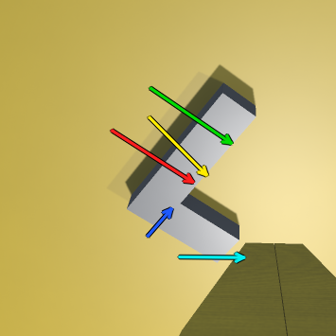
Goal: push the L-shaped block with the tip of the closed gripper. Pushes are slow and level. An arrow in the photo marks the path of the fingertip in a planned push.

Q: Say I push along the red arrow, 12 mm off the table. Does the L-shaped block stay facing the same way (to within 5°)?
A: Yes.
